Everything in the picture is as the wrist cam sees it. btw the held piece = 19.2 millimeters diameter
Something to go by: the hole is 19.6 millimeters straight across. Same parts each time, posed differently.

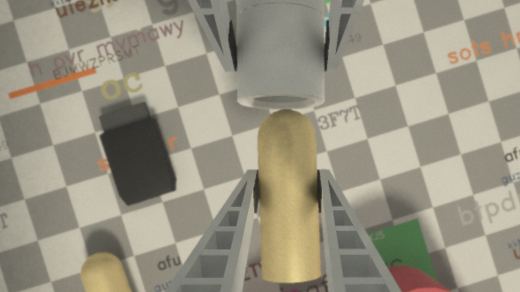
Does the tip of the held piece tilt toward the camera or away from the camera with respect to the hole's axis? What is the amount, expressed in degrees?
0 degrees
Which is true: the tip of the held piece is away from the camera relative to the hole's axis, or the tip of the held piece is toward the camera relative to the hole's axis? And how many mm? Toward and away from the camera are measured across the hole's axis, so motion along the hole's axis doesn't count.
Toward, 6 mm
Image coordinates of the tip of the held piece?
(285, 110)
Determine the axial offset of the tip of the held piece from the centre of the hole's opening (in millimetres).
4 mm

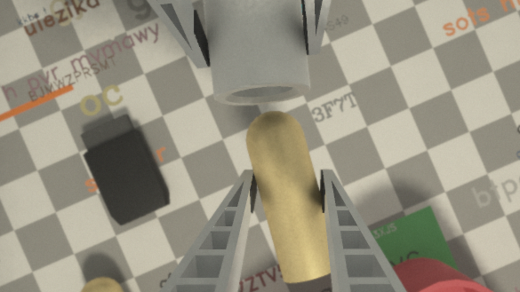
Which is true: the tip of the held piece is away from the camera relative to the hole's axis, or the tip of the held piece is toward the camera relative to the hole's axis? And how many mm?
Away, 8 mm
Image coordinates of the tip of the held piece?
(267, 112)
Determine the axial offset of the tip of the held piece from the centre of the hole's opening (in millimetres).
4 mm

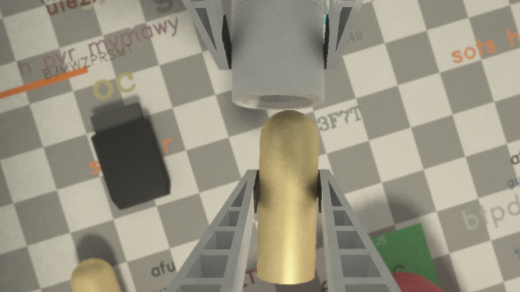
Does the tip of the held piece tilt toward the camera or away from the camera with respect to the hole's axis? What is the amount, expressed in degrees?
Toward, 5 degrees
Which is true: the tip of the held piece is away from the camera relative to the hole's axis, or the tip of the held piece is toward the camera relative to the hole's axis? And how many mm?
0 mm
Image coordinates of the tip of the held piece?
(290, 110)
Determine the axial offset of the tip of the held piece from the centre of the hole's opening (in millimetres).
3 mm

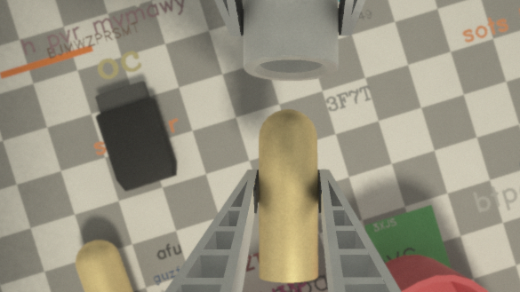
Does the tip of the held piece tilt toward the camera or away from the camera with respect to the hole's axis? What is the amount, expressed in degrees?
0 degrees
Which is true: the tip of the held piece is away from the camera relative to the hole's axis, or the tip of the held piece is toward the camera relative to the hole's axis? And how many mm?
Away, 6 mm
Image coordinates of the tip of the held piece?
(287, 110)
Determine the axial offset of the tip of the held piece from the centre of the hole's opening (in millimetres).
11 mm

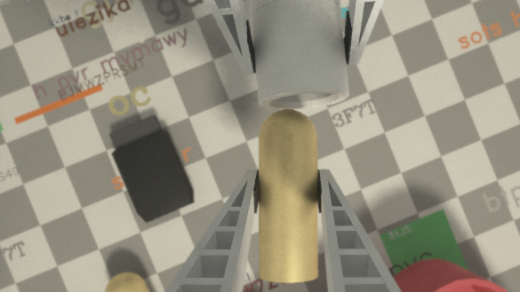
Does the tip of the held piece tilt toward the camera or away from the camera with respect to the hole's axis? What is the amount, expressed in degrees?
0 degrees
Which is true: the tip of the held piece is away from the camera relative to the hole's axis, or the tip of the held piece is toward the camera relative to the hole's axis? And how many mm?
Toward, 1 mm
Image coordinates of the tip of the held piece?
(287, 110)
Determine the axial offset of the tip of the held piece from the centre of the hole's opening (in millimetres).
3 mm

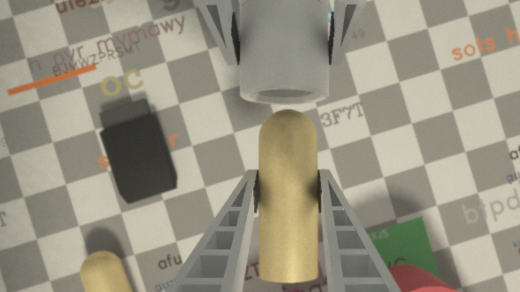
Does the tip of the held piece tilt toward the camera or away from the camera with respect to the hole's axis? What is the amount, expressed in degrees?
0 degrees
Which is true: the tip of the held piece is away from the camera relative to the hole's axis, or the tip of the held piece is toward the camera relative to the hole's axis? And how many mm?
Toward, 3 mm
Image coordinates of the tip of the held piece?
(287, 110)
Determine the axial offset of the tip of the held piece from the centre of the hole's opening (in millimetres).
5 mm

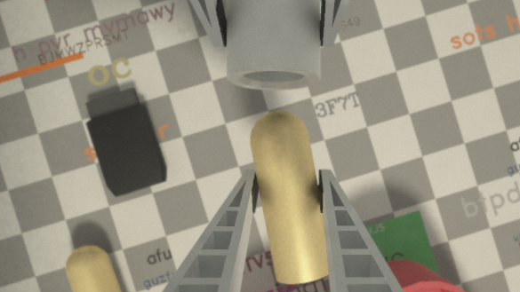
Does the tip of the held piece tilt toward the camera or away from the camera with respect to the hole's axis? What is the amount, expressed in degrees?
Toward, 5 degrees
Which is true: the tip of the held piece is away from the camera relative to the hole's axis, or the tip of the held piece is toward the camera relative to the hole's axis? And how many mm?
Away, 2 mm
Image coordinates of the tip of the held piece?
(274, 111)
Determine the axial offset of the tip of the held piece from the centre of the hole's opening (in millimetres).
10 mm

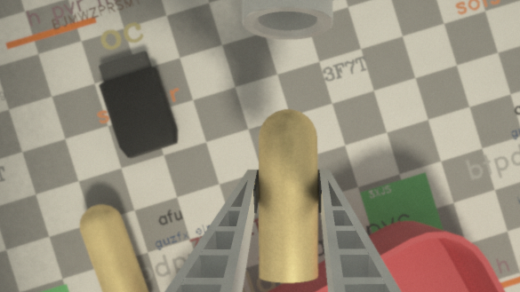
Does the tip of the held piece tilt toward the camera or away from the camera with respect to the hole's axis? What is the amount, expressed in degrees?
0 degrees
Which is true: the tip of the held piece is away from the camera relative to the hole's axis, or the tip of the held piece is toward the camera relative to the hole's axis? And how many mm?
0 mm
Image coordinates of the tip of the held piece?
(287, 110)
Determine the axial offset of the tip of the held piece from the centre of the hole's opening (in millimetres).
28 mm
